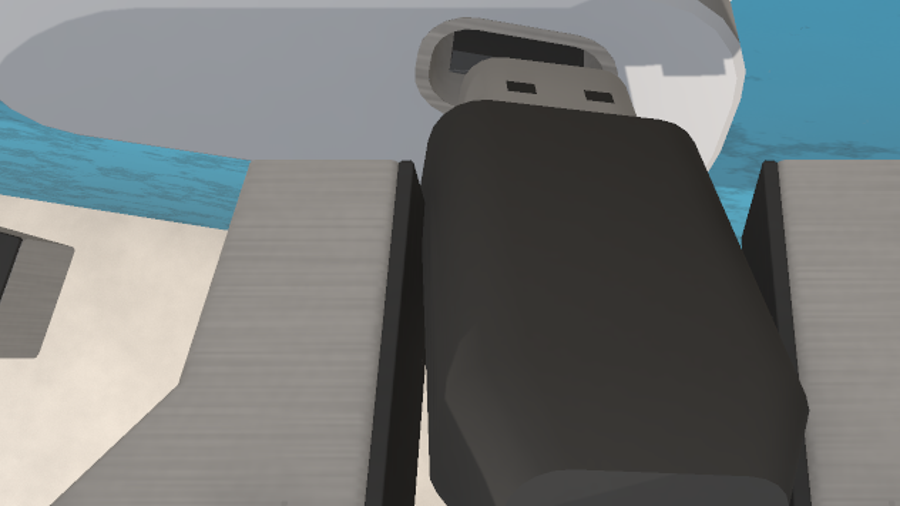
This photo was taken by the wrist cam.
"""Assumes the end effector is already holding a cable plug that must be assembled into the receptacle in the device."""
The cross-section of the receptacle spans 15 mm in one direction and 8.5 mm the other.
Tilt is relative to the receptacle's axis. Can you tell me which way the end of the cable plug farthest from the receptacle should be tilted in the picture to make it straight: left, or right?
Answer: Left

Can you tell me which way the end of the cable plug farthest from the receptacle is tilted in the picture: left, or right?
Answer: Right

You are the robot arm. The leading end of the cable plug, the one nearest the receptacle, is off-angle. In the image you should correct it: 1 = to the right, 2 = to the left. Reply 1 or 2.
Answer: 1

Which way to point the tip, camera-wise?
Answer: Toward the camera.

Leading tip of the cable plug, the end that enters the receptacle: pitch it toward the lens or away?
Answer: Toward the lens

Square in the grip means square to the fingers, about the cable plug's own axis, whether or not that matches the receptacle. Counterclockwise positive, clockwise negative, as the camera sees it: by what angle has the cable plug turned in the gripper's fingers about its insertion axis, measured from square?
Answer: -12°

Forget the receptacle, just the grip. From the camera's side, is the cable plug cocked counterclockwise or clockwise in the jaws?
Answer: clockwise

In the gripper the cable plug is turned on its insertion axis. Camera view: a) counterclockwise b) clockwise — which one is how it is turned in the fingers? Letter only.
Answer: b

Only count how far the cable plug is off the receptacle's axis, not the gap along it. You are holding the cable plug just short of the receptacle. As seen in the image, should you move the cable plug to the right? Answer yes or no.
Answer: No
